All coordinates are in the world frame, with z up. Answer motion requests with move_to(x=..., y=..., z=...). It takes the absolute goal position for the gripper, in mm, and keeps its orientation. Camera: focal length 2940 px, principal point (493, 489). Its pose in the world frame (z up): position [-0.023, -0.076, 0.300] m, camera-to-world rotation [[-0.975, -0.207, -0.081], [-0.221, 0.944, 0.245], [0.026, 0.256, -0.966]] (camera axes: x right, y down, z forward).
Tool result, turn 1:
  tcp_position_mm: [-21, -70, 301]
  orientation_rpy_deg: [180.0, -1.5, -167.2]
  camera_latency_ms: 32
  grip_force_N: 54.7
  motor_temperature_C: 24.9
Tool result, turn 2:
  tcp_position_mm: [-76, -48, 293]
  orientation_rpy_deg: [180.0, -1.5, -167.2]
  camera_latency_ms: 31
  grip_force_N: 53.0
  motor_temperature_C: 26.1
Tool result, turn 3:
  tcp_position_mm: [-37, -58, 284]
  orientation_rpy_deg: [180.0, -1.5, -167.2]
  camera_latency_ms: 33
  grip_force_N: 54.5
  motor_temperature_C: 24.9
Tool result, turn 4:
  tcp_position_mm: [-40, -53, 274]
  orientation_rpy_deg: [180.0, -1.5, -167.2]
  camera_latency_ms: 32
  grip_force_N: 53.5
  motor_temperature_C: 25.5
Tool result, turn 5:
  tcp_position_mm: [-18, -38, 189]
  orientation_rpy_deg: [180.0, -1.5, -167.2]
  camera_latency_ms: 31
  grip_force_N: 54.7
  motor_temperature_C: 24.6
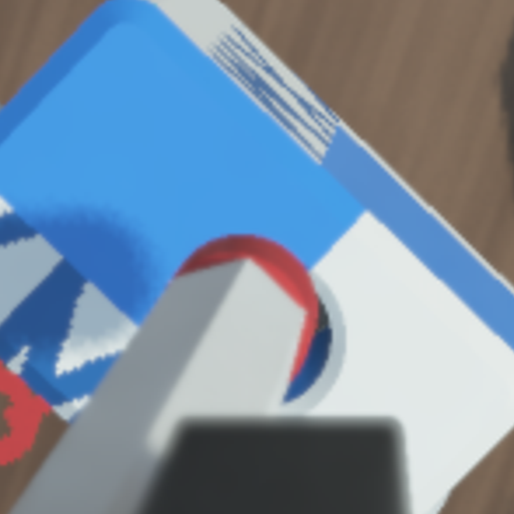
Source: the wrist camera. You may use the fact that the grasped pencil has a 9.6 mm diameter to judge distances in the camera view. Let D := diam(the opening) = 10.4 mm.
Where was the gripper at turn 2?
[-76, -48, 293]
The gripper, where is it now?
[-18, -38, 189]
